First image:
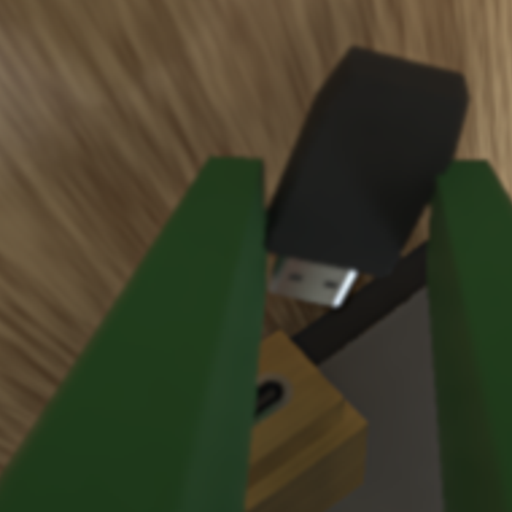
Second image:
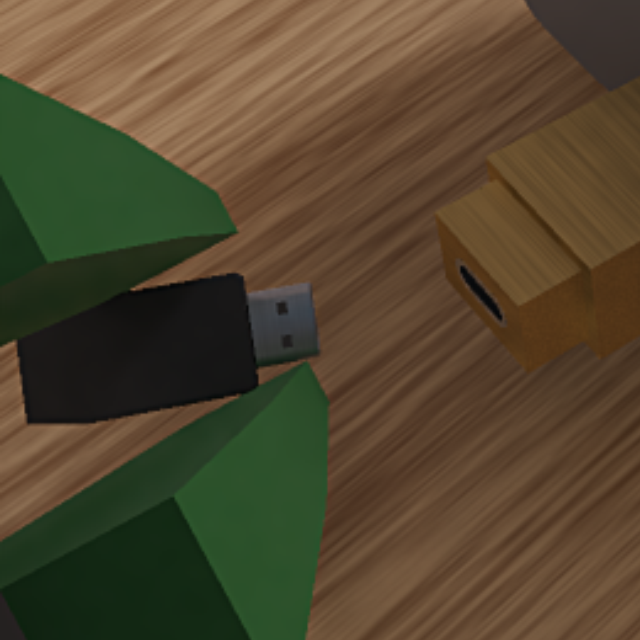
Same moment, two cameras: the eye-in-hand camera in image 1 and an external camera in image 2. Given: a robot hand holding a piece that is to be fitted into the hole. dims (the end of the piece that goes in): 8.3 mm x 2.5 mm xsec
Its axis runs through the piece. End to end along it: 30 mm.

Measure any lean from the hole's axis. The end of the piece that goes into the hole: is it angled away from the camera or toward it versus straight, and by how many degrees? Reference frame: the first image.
Toward the camera, 11°

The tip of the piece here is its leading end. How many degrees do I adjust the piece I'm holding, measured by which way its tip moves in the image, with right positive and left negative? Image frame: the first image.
21°

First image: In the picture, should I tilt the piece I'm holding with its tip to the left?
No

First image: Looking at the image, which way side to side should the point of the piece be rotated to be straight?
Right

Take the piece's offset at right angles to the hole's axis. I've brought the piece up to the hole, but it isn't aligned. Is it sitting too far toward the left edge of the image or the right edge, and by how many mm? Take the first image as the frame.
The right edge, 7 mm

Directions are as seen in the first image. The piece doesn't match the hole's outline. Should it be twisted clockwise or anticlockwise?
anticlockwise

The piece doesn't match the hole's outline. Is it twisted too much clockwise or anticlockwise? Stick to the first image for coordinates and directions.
clockwise

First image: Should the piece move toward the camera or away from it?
toward

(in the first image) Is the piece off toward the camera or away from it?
away
